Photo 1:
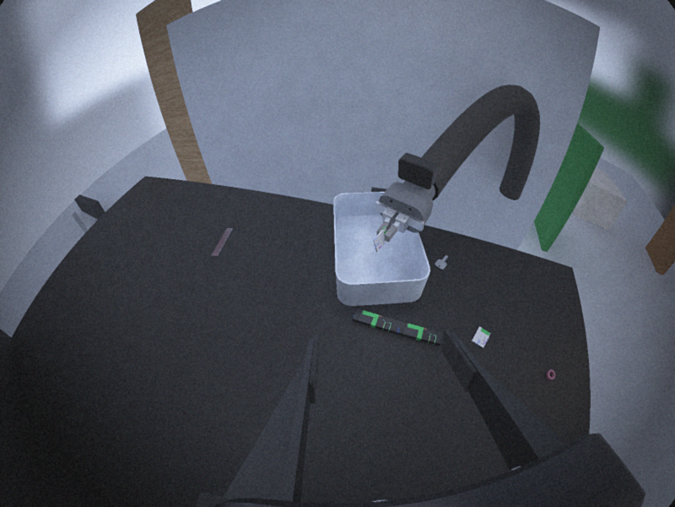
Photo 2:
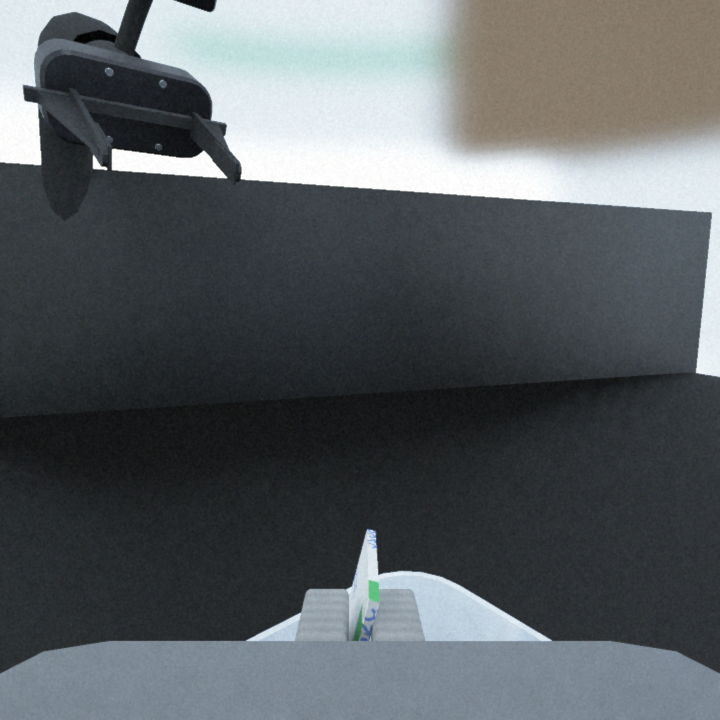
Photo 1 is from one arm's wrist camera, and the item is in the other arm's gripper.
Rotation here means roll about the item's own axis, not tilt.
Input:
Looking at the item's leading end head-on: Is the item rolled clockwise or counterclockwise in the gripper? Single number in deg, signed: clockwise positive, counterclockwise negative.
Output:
-14
